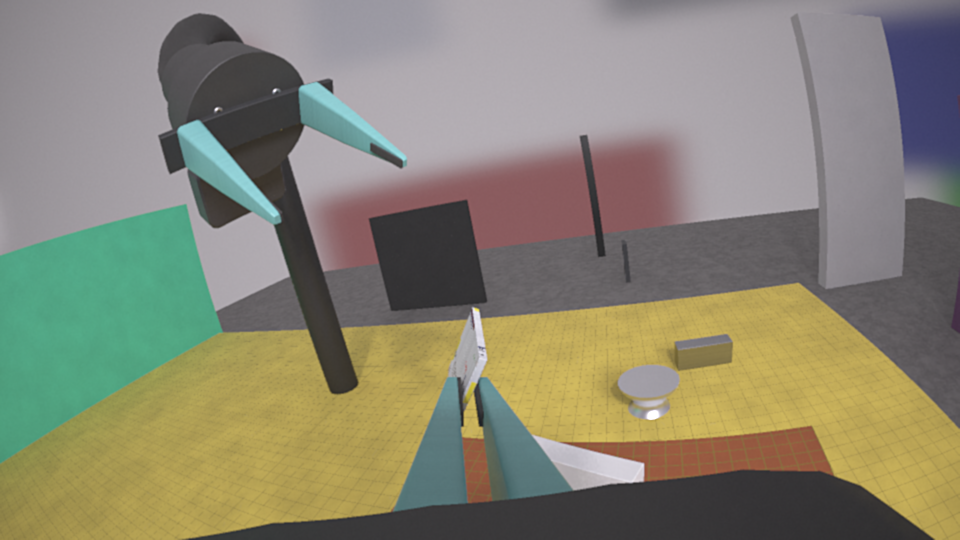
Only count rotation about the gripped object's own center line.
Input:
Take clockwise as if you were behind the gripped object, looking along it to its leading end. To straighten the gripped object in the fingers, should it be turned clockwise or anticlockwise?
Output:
Anticlockwise
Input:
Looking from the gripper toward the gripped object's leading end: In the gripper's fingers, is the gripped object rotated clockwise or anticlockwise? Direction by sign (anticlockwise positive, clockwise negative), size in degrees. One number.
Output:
-17.7
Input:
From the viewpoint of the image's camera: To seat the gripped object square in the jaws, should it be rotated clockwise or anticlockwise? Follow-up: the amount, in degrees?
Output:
Anticlockwise, 17.7°
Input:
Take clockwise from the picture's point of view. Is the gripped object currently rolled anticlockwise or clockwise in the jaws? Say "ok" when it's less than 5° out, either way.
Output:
Clockwise
